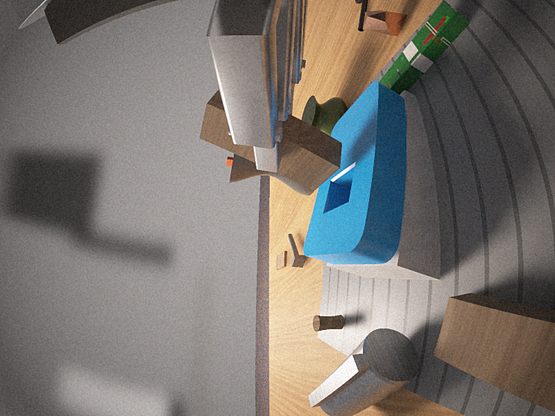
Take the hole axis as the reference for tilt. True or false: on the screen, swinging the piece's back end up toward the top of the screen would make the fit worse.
True
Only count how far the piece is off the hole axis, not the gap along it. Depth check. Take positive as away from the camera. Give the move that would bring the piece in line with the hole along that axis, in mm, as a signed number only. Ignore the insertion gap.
-5
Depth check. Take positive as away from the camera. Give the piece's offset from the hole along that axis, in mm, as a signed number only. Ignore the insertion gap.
+5
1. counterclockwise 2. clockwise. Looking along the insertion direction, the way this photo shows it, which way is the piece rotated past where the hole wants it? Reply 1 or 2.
1
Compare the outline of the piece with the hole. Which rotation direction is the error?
Counterclockwise
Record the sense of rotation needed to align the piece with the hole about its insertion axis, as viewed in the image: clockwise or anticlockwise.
clockwise
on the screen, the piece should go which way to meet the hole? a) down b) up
a
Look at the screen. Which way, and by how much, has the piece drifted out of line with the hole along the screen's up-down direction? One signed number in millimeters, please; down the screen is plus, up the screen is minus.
-8 mm
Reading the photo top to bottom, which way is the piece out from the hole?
Toward the top
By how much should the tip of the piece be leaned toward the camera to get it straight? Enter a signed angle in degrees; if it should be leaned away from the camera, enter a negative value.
3°
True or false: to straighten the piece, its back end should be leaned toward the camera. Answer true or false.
false
